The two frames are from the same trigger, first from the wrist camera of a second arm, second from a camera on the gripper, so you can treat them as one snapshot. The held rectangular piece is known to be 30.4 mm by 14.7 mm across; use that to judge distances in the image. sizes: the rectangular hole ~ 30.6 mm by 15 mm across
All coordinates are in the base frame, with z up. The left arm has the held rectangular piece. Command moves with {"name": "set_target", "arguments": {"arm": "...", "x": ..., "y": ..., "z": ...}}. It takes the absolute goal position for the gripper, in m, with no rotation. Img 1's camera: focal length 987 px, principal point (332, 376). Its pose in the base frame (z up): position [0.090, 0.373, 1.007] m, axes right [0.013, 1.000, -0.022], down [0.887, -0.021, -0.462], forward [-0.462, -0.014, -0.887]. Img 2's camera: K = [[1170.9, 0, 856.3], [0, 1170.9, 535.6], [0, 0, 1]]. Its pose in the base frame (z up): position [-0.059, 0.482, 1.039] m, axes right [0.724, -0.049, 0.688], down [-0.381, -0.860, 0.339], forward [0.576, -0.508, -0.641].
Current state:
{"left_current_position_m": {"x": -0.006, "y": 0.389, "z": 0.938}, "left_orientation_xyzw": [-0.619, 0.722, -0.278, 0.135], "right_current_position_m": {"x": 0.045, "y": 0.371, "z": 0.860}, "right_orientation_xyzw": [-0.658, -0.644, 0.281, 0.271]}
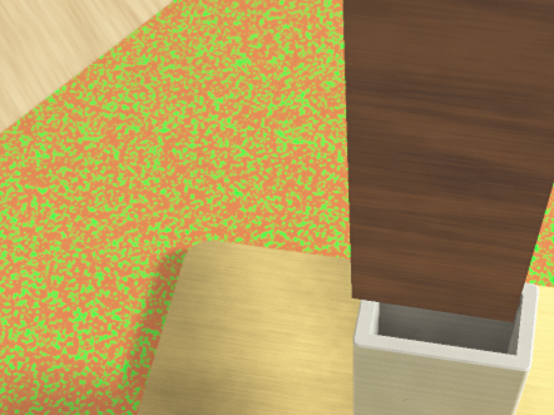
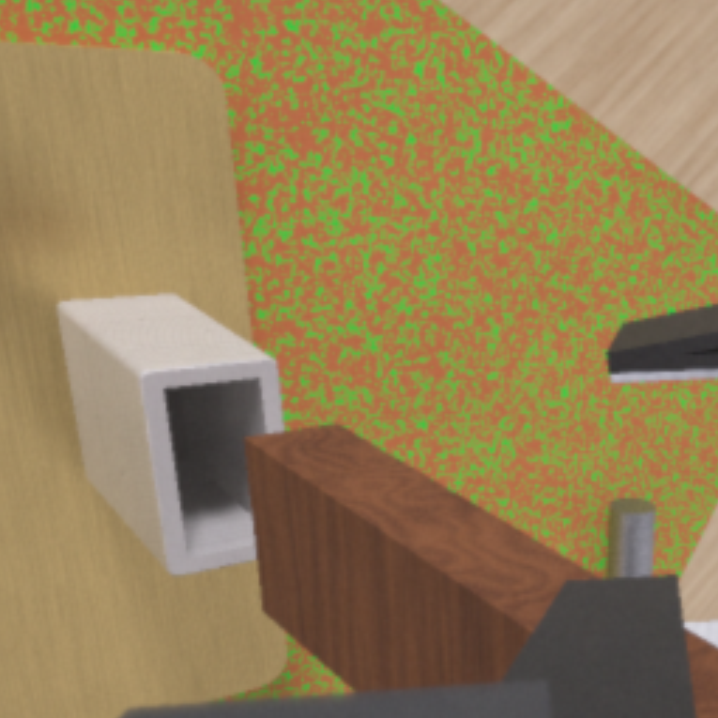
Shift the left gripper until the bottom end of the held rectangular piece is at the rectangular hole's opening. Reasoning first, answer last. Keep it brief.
Now at {"x": -0.006, "y": 0.389, "z": 0.938}
Move by {"x": -0.004, "y": 0.004, "z": -0.021}
x: -0.006 - 0.004 = -0.010
y: 0.389 + 0.004 = 0.393
z: 0.938 - 0.021 = 0.917
=> {"name": "set_target", "arguments": {"arm": "left", "x": -0.010, "y": 0.393, "z": 0.917}}
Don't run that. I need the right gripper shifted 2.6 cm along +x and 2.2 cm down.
{"name": "set_target", "arguments": {"arm": "right", "x": 0.071, "y": 0.371, "z": 0.838}}
